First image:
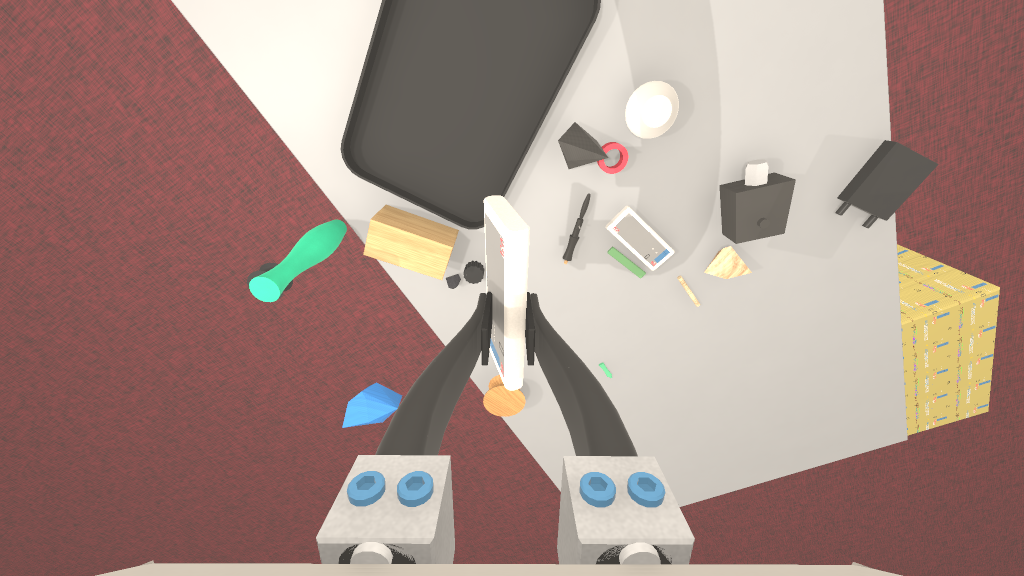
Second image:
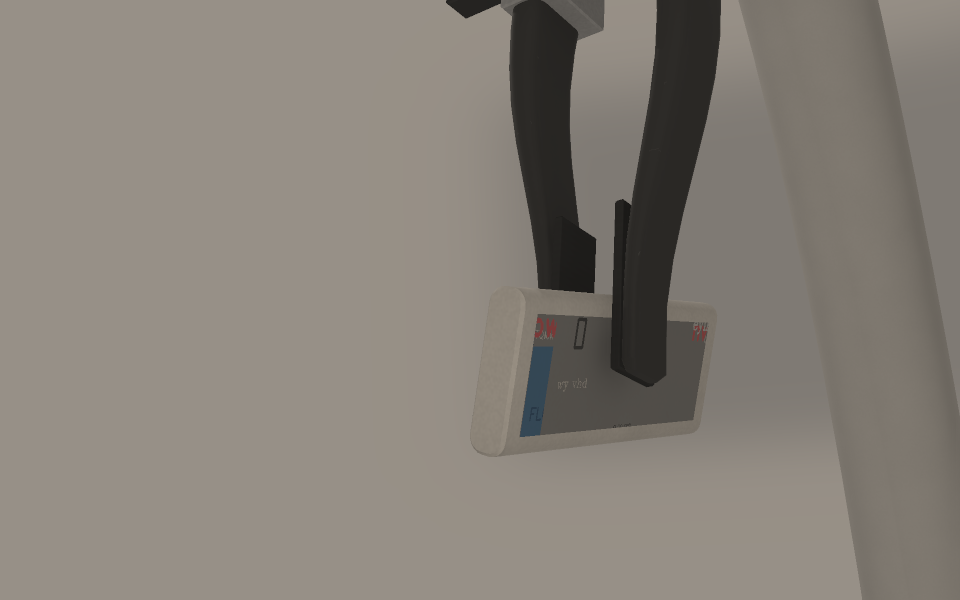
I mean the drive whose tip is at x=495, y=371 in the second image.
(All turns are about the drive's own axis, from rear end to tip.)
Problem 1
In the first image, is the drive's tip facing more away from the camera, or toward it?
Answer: Away
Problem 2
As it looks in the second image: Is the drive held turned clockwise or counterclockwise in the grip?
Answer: Clockwise
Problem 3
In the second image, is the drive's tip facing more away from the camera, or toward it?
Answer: Toward
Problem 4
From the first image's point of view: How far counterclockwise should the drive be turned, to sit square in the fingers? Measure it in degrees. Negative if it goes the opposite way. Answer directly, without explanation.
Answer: -19
